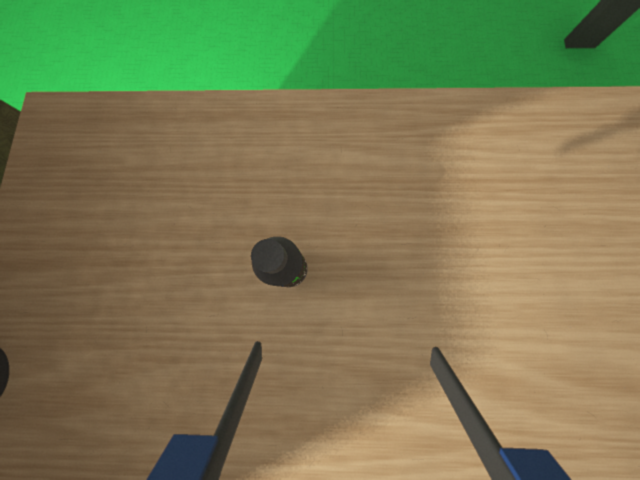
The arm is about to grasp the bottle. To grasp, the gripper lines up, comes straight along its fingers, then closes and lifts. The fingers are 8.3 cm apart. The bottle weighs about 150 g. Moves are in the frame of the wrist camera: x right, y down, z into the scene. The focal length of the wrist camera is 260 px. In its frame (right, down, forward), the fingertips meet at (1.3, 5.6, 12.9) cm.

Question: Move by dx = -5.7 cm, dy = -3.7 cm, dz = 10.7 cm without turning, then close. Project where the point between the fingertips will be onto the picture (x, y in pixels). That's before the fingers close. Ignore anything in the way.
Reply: (270, 261)

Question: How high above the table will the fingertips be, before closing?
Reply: 11.2 cm

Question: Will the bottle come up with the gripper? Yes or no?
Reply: Yes

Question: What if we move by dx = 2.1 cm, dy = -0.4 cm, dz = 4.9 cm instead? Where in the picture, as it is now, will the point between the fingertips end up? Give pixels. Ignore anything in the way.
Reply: (369, 316)

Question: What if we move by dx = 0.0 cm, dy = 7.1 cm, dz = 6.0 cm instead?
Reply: (337, 415)

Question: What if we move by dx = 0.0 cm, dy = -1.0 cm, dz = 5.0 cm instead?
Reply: (338, 307)

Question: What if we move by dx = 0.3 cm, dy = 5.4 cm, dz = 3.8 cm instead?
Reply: (345, 411)

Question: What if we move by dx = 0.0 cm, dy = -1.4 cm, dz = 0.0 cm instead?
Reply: (345, 324)

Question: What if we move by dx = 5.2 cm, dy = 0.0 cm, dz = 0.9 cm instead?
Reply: (442, 345)

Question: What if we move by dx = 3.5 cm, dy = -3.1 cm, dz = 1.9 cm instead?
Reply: (404, 283)

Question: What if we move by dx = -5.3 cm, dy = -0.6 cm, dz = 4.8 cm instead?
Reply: (261, 312)
